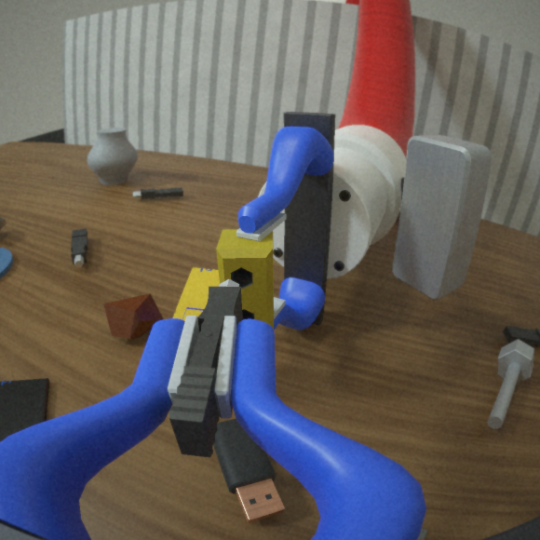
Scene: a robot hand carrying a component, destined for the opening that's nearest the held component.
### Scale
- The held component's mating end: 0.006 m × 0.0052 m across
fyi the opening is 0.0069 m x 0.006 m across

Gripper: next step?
Swing the component's back end 2° right and 2° away from the camera, pivoting on its tip. Shift the component 2.8 mm right and 3.6 mm away from the camera. Then push it straight in.
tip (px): x=229, y=288
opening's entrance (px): x=241, y=278
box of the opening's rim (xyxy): [231, 268, 252, 287]
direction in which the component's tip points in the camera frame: [0.05, -0.45, 0.89]
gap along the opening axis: 11.7 mm
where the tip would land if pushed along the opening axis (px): x=234, y=266
